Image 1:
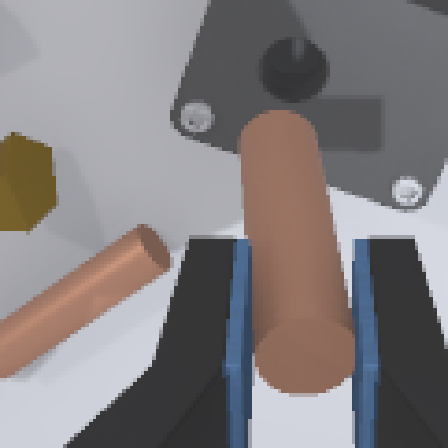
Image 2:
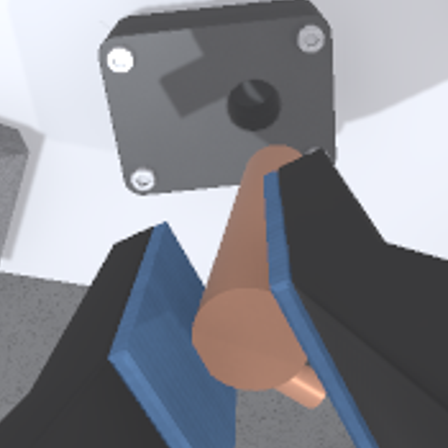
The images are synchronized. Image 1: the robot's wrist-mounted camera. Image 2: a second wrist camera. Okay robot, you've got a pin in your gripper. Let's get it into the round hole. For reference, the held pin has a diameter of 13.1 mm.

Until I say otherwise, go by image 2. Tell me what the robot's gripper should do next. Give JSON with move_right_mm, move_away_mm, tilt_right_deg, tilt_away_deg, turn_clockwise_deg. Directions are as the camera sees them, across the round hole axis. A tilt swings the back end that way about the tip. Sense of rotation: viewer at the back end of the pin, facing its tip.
{"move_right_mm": -2.3, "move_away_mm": 0.2, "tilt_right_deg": 7, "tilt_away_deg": 8, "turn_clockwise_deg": 0}
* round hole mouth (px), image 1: [293, 71]
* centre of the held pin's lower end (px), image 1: [278, 144]
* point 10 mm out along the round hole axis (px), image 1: [293, 85]
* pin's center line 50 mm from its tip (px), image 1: [304, 336]
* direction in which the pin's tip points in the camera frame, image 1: [-0.08, -0.56, 0.83]
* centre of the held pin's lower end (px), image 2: [278, 177]
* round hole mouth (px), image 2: [254, 106]
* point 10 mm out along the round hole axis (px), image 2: [256, 119]
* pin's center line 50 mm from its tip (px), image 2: [253, 320]
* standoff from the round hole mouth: 44.2 mm
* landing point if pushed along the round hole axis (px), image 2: [262, 103]
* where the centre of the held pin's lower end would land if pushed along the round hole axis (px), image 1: [282, 69]
